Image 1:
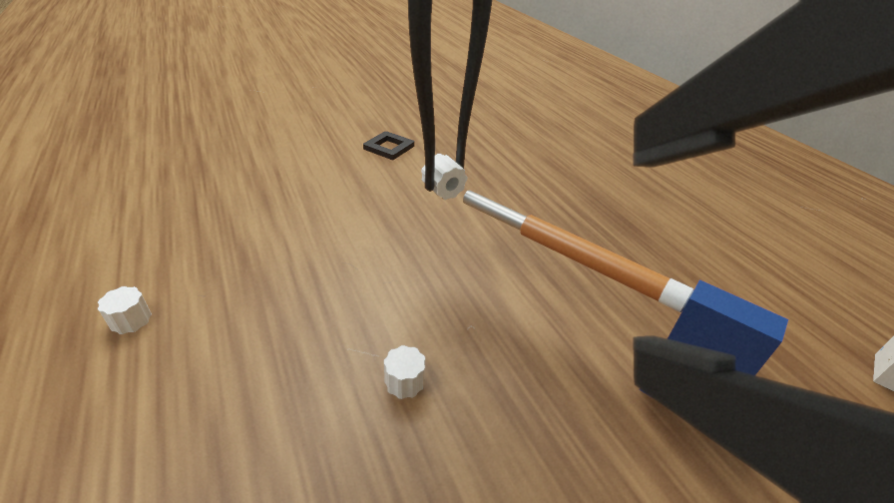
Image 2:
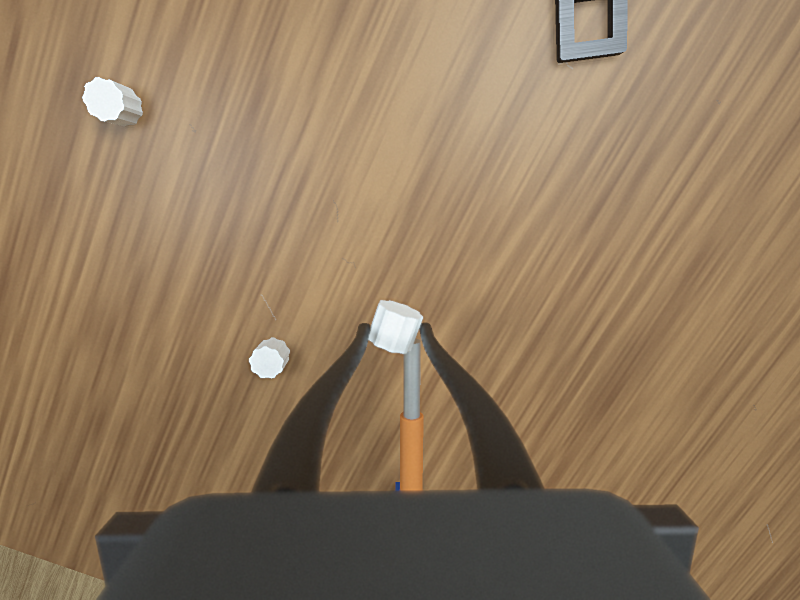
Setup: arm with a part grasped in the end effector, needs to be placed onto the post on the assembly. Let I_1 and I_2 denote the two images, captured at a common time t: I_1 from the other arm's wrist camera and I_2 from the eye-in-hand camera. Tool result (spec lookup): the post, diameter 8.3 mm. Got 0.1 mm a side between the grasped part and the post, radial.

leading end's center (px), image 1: [452, 184]
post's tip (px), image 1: [467, 196]
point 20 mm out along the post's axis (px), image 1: [440, 184]
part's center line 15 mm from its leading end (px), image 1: [438, 171]
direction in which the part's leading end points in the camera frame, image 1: [0.54, 0.57, -0.62]
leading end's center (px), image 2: [388, 343]
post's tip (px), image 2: [412, 341]
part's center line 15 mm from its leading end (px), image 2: [399, 313]
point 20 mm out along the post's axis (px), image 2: [412, 300]
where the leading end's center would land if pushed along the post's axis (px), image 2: [389, 350]
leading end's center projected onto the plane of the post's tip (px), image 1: [457, 186]

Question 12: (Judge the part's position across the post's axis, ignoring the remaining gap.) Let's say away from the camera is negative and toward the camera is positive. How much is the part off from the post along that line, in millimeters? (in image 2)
+12.4 mm

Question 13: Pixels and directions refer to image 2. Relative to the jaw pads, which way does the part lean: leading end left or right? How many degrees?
left, 19°

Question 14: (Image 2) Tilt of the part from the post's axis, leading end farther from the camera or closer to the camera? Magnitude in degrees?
0°

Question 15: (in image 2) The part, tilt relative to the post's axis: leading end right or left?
left

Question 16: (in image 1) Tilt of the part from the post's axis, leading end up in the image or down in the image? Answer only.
down

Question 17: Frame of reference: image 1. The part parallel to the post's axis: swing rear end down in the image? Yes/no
yes

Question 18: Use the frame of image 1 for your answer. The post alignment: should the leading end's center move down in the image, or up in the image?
down

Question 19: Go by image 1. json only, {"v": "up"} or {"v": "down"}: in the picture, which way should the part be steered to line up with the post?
{"v": "down"}
